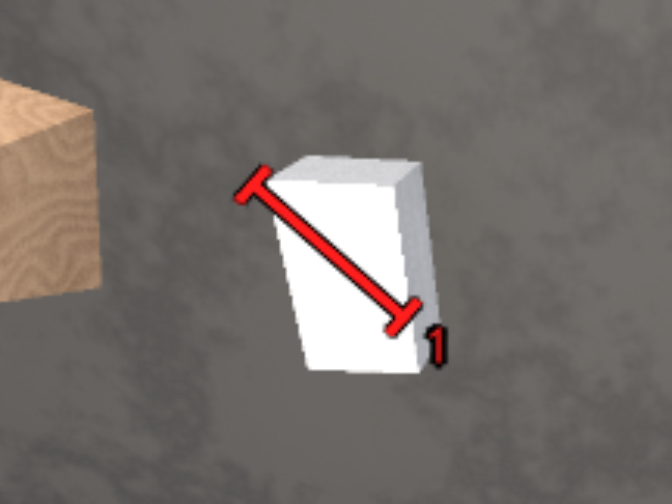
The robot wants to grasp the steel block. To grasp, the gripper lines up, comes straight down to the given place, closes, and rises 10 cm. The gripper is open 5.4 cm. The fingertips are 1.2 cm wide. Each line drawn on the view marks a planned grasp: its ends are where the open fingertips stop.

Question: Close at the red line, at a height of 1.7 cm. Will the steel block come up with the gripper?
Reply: No
